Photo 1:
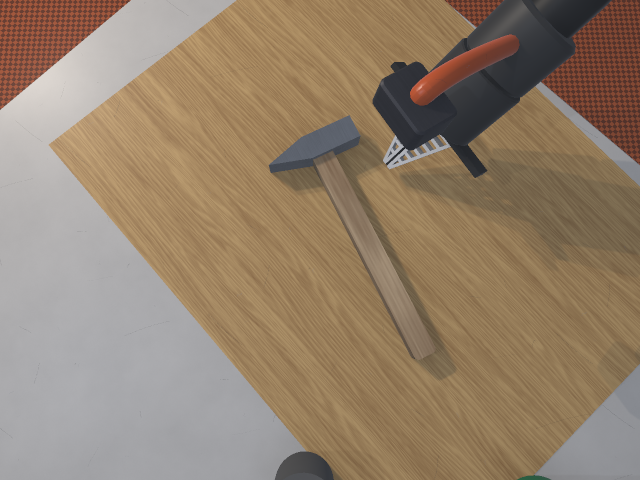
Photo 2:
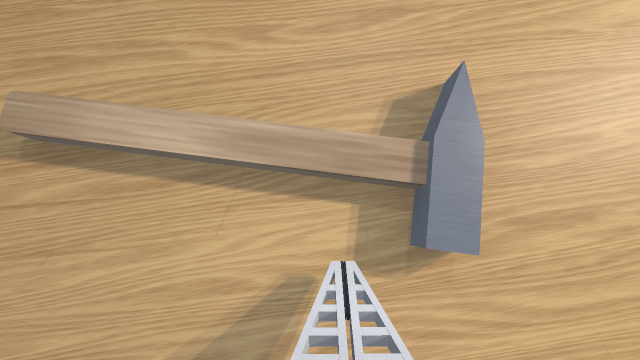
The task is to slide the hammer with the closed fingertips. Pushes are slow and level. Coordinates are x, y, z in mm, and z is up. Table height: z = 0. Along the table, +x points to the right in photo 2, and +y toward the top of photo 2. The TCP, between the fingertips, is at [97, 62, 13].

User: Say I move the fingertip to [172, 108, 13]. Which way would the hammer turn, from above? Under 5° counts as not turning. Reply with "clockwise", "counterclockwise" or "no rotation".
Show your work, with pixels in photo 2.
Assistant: The push goes from [342, 264] to [500, 163].
In photo 2, it goes mostly right.
The center of mass is at [415, 170].
The push's line passes below the center of mass.
Pushing right, below the center of mass, turns it counterclockwise.
Answer: counterclockwise
